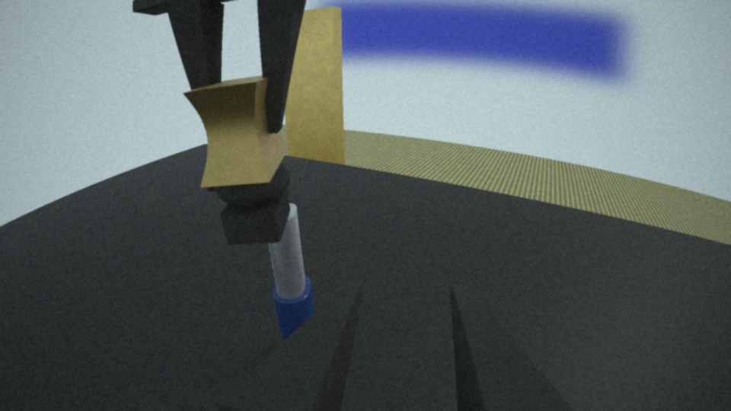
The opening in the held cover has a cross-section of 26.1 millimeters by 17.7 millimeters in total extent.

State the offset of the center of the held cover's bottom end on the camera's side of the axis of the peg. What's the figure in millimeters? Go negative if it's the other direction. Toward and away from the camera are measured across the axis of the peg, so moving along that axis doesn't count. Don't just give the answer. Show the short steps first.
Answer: Leading end at (260, 225), peg at (280, 212)
Gap along the axis ≈ 1.2 mm
Pushed straight on, it lands at (261, 227)
Its miss has a component of 12.7 px toward the camera
Scale that way ≈ 0.82 px/mm
Offset = 12.7 / 0.82 = 15.5 mm
Answer: +15.5

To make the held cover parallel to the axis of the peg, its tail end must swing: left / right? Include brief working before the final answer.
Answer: Leading end at (260, 225)
50 mm back along its center line: (244, 128)
If it were straight, that would be at (247, 127)
The difference has a component of 3.7 px left
At about 2.17 px/mm, that's 3.7 / 2.17 = 1.7 mm
Its tail end leans asin(1.7 / 50) = 2° that way, so its leading end points right
Answer: Right

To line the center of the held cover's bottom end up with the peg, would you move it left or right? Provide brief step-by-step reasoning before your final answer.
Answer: Leading end at (260, 225), peg at (280, 212)
Gap along the axis ≈ 1.2 mm
Pushed straight on, it lands at (261, 227)
Its miss has a component of 21.5 px left
Scale that way ≈ 1.87 px/mm
Offset = 21.5 / 1.87 = 11.5 mm
Answer: Right

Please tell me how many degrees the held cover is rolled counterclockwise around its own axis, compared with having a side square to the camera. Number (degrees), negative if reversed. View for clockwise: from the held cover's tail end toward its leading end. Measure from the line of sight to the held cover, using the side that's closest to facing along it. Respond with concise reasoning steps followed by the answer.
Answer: Across its leading end, its midline runs from (236, 226) to (286, 224)
Square to the camera, that would run from (235, 230) to (286, 220)
So it's rolled about 18° clockwise
Answer: -18

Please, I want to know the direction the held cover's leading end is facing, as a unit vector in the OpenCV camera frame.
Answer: [0.04, 0.90, 0.43]

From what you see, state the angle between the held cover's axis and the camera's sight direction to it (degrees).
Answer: 63°
